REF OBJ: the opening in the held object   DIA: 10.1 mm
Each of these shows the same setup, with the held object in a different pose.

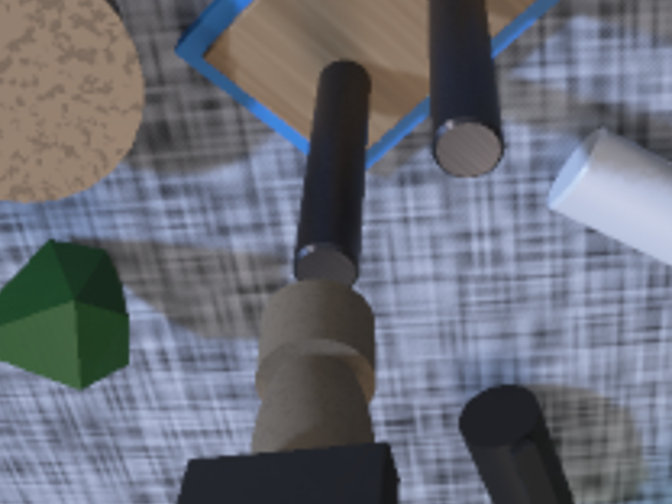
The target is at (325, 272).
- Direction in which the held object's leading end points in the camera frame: [-0.06, -0.59, 0.80]

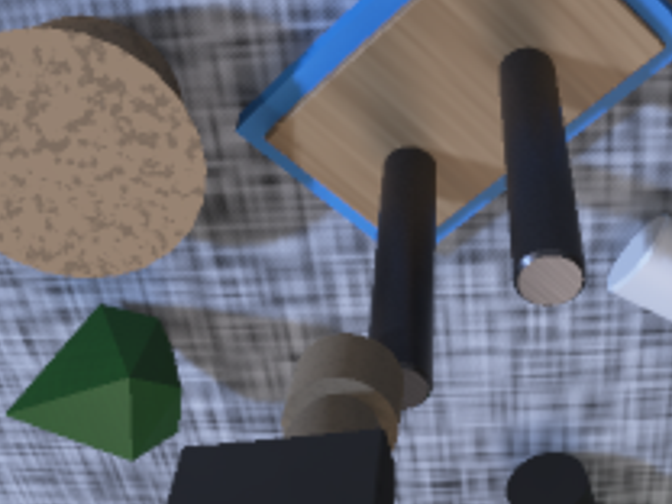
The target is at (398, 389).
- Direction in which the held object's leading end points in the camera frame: [0.04, -0.41, 0.91]

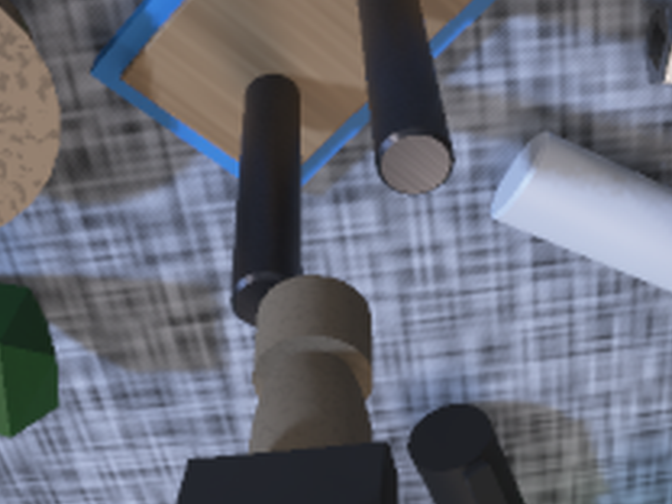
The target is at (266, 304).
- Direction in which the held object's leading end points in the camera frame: [-0.07, -0.61, 0.79]

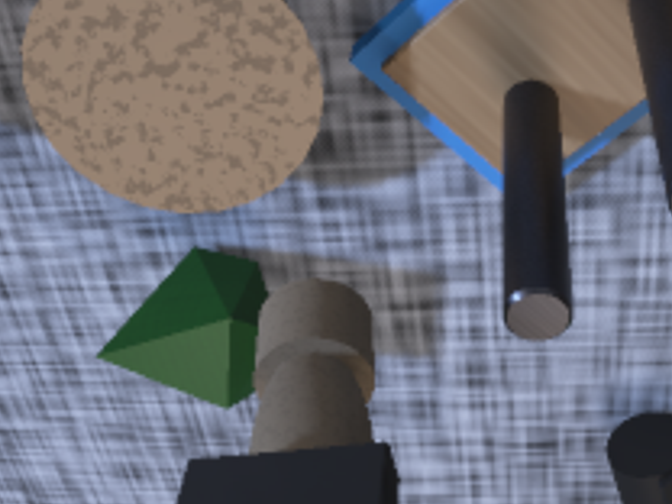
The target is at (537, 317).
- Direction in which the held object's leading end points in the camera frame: [-0.06, -0.60, 0.80]

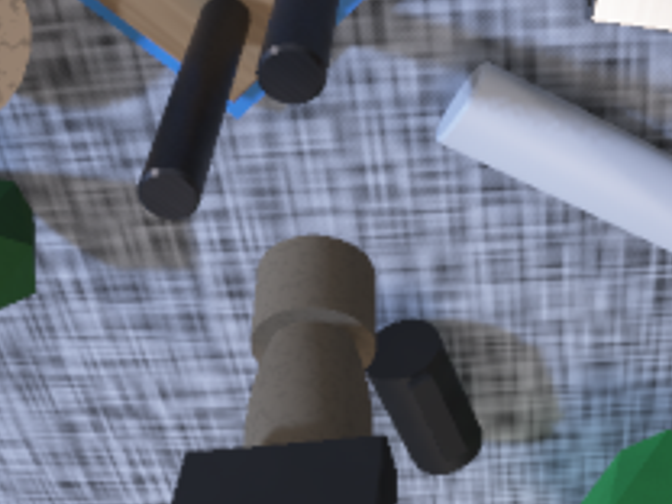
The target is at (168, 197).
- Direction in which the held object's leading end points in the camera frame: [-0.04, -0.73, 0.68]

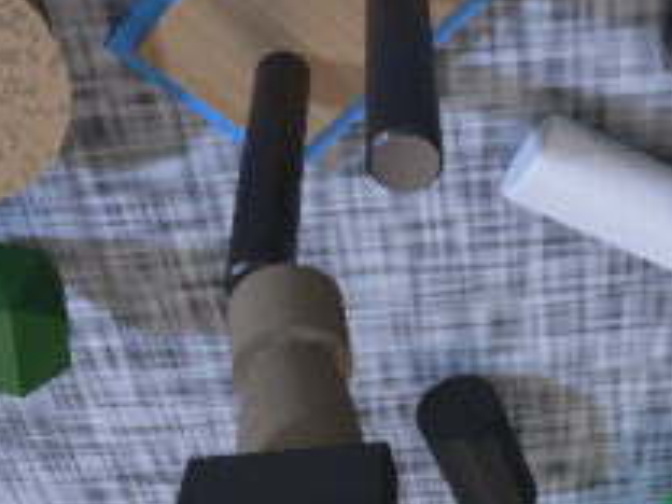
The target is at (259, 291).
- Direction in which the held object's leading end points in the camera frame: [-0.16, -0.63, 0.76]

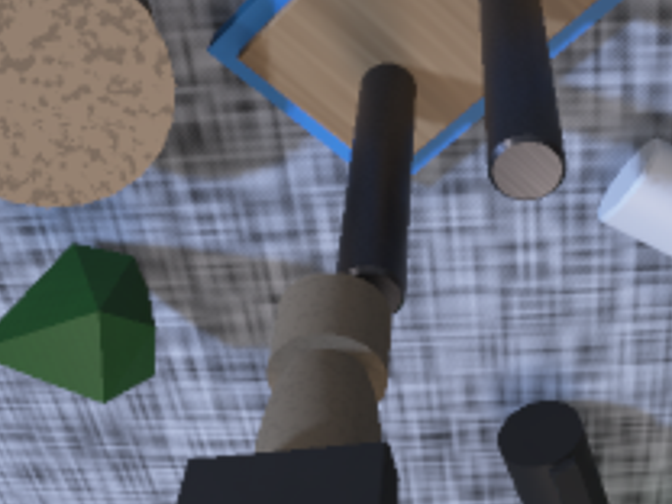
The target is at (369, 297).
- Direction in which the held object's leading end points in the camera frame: [0.01, -0.62, 0.79]

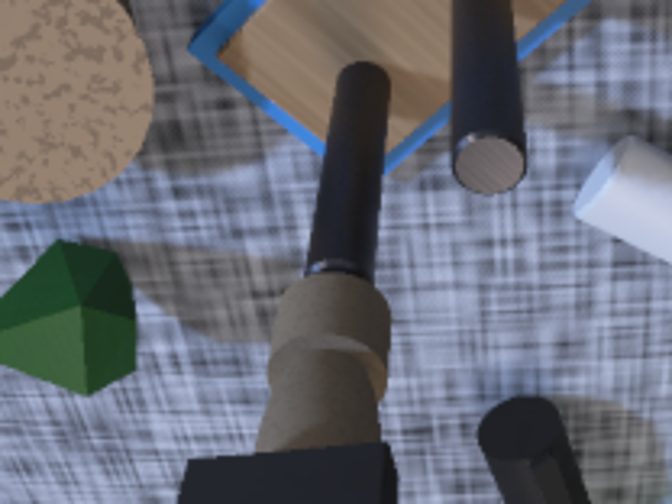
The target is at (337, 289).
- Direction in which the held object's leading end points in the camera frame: [0.01, -0.62, 0.79]
